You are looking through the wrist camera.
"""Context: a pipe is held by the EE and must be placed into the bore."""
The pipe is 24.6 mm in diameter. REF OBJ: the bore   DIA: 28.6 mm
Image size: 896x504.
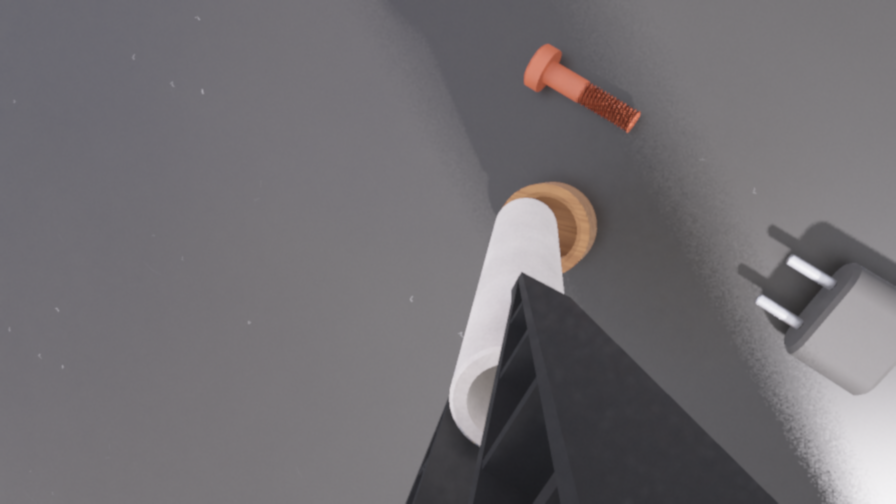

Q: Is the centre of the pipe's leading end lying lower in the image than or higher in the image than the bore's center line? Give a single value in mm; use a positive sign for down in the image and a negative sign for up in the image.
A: -2.5
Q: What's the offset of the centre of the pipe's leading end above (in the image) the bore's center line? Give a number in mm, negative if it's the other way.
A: 2.5
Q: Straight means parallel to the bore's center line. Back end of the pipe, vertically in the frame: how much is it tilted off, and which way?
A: 9°, down
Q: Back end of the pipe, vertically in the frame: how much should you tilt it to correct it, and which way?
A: 9°, up
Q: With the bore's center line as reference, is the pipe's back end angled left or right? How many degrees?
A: right, 13°
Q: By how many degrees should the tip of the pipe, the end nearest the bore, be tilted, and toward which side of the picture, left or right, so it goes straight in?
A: 13° to the right
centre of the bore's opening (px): (542, 230)
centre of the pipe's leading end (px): (525, 228)
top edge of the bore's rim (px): (542, 196)
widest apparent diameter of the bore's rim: 68 px
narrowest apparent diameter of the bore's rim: 66 px
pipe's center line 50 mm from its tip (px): (522, 267)
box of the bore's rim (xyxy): [509, 196, 576, 264]
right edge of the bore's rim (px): (576, 232)
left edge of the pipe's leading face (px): (494, 228)
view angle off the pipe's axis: 15°
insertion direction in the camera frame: [0.35, -0.14, 0.93]
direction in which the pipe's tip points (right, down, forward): [0.13, -0.29, 0.95]
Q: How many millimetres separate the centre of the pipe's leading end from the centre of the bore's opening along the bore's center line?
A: Unclear from nearly end-on: about 9 to 37 mm. A look from the side would help.
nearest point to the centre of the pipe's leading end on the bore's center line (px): (533, 234)
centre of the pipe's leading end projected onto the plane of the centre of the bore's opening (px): (534, 224)
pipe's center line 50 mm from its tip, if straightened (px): (488, 243)
